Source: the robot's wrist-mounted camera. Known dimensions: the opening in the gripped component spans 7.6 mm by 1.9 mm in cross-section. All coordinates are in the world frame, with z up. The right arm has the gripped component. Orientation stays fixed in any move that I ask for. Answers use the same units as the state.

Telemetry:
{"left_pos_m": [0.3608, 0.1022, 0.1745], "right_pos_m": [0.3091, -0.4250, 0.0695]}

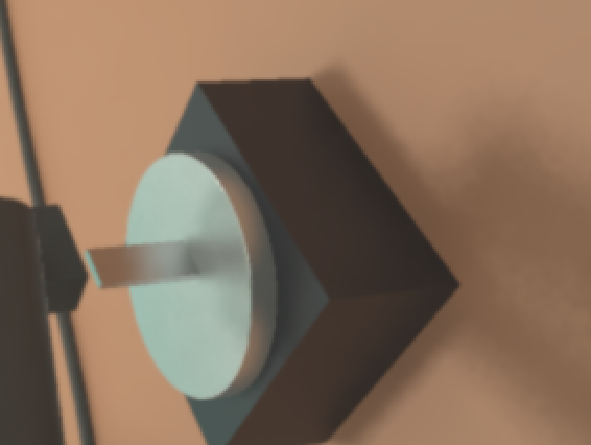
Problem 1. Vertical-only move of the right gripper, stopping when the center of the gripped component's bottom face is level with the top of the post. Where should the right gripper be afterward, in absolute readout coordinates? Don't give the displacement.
[0.3091, -0.4250, 0.0642]
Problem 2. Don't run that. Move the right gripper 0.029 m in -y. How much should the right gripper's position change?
[0.0000, -0.0290, 0.0000]
